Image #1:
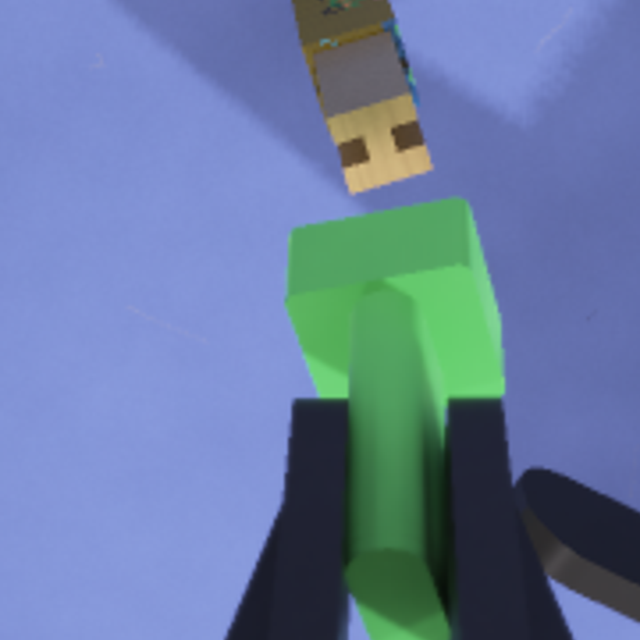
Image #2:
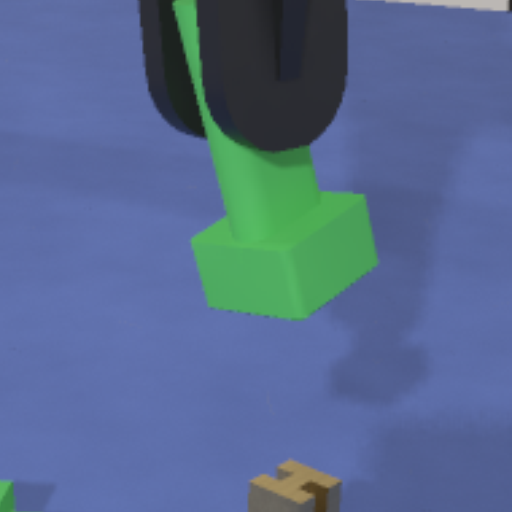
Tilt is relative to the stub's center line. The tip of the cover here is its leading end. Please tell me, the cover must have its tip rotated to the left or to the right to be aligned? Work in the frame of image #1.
To the left.

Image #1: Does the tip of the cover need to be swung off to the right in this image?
No.

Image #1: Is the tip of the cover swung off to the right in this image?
Yes.

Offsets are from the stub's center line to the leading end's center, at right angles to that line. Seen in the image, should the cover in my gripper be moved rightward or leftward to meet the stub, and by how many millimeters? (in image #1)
Rightward, 1.8 mm

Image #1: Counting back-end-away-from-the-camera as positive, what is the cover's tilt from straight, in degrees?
13 degrees

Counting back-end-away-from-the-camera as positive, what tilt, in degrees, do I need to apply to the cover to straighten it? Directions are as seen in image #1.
-13 degrees

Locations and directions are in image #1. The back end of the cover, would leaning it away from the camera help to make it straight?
No

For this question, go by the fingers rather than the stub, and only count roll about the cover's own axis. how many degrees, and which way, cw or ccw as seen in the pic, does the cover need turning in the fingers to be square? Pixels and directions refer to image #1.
13° cw

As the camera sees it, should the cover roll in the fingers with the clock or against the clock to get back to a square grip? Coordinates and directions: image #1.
with the clock

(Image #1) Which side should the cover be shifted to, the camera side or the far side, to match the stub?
The camera side, 0.8 mm.
